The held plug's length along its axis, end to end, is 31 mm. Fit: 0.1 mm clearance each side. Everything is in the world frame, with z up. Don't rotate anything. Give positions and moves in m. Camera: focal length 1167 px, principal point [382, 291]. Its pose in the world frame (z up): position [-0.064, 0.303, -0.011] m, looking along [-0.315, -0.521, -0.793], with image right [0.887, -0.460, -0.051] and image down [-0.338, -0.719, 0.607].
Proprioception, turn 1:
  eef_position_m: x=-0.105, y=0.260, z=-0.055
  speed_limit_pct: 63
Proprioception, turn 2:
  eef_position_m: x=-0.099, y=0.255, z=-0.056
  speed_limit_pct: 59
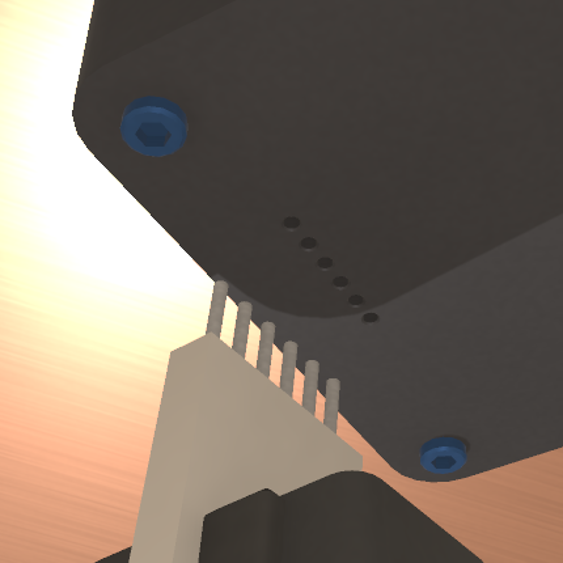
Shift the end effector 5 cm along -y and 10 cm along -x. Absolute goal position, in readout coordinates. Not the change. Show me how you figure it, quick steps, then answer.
Now at x=-0.099, y=0.255, z=-0.056
Move by x=-0.100, y=-0.050, z=0.000
x: -0.099 - 0.100 = -0.199
y: 0.255 - 0.050 = 0.205
z: -0.056 + 0.000 = -0.056
Answer: x=-0.199, y=0.205, z=-0.056
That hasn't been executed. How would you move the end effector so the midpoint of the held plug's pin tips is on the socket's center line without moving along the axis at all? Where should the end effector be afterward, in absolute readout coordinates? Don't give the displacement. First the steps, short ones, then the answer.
Now at x=-0.099, y=0.255, z=-0.056
Move by x=0.002, y=-0.004, z=-0.001
x: -0.099 + 0.002 = -0.097
y: 0.255 - 0.004 = 0.251
z: -0.056 - 0.001 = -0.057
Answer: x=-0.097, y=0.251, z=-0.057
